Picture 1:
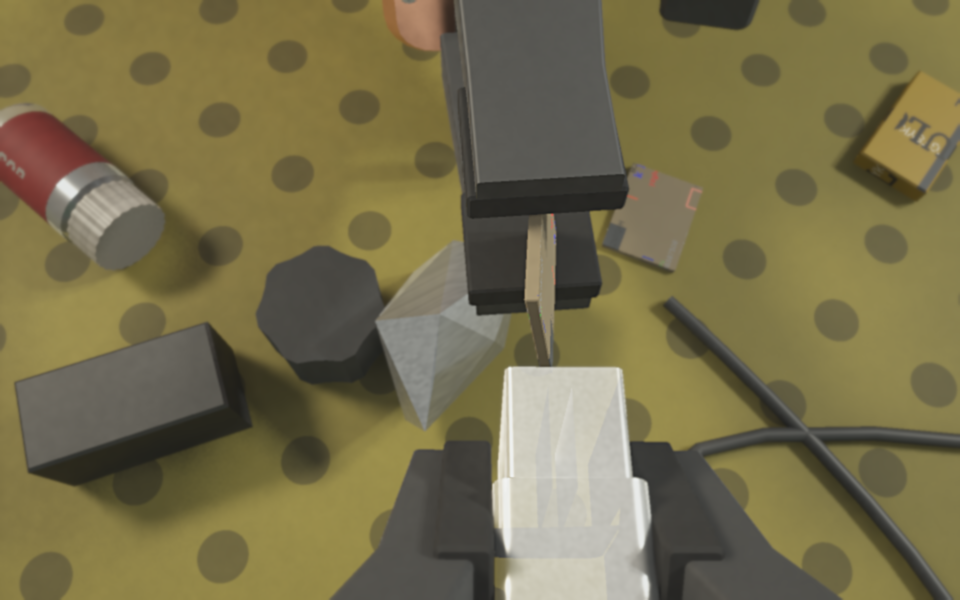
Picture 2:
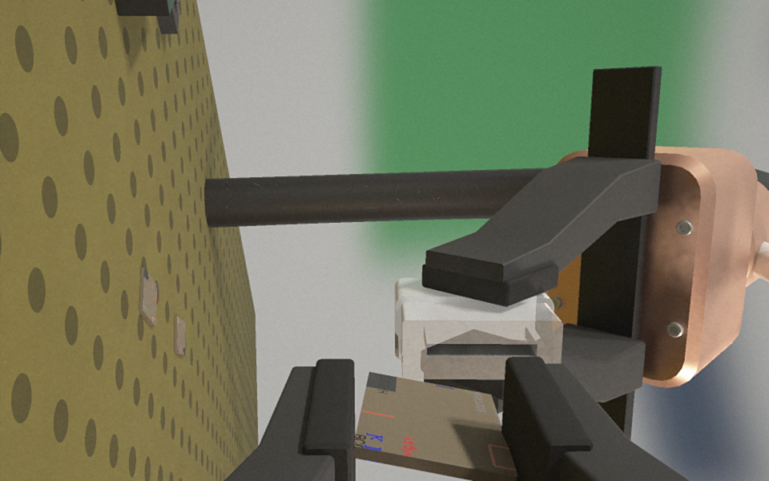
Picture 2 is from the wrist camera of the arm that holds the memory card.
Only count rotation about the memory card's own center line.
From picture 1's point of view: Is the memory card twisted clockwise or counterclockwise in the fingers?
Counterclockwise

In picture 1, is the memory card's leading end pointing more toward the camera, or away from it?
Toward

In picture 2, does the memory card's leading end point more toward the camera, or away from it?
Away
